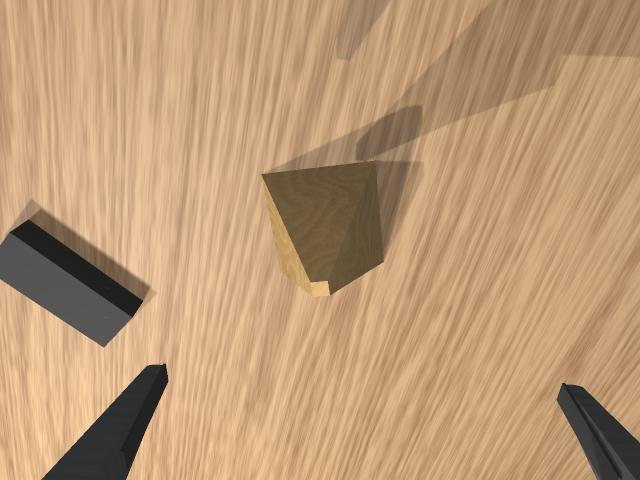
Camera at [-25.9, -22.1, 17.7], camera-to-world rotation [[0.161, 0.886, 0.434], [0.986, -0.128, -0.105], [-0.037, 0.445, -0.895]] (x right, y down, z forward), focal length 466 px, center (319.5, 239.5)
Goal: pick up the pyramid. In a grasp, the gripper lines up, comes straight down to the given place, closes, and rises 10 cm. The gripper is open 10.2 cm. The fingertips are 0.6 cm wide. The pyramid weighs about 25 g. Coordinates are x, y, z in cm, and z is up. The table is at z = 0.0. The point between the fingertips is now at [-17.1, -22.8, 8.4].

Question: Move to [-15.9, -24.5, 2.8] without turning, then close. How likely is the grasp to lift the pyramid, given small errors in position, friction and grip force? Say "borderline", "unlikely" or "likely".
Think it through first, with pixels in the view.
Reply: Open fingertips: [182, 300] and [447, 312]
Their height above the table: 2.8 cm
Way in: clear.
Between the pads: nothing. They close 0.7 cm to the side of it.
Answer: unlikely
